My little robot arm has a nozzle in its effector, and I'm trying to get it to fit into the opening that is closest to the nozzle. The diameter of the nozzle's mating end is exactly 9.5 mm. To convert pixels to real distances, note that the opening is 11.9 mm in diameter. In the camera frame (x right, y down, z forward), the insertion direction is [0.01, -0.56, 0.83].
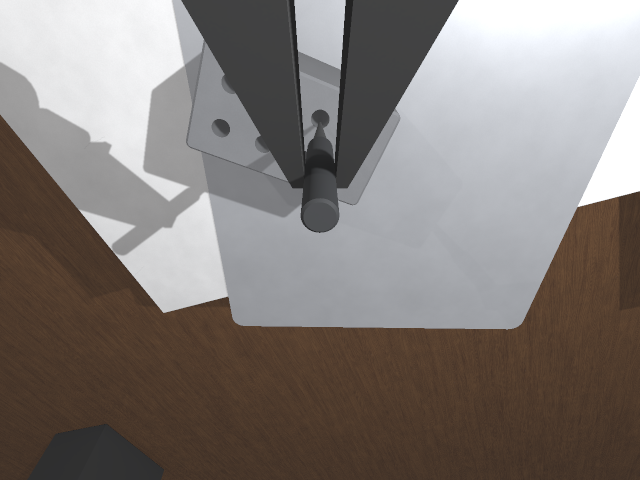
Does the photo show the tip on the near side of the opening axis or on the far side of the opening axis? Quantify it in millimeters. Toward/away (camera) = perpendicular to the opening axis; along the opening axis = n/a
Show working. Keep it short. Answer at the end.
Tip at (319, 123), opening at (320, 119)
Gap along the axis ≈ 4.1 mm
Pushed straight in, it lands at (320, 121)
Its miss has a component of 2.3 px to the far side
Scale that way ≈ 1.59 px/mm
Offset = 2.3 / 1.59 = 1.4 mm
Answer: 1.4 mm to the far side
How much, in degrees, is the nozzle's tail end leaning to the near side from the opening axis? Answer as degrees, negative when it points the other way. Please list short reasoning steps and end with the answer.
Tip at (319, 123)
50 mm back along its center line: (319, 147)
If it were straight, that would be at (319, 151)
The difference has a component of 4.4 px to the near side
At about 1.89 px/mm, that's 4.4 / 1.89 = 2.3 mm
Its tail end leans asin(2.3 / 50) = 3° that way, so its tip points to the far side
Answer: 3
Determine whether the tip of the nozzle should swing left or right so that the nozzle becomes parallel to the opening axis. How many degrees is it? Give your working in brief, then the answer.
Tip at (319, 123)
50 mm back along its center line: (319, 147)
If it were straight, that would be at (319, 151)
The difference has a component of 0.8 px right
At about 1.95 px/mm, that's 0.8 / 1.95 = 0.4 mm
Its tail end leans asin(0.4 / 50) = 0° that way
Answer: 0°
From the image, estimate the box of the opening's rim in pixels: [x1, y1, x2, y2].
[310, 109, 329, 128]
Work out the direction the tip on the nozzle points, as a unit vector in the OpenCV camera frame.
[0.00, -0.52, 0.85]
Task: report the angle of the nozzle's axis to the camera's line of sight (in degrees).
13
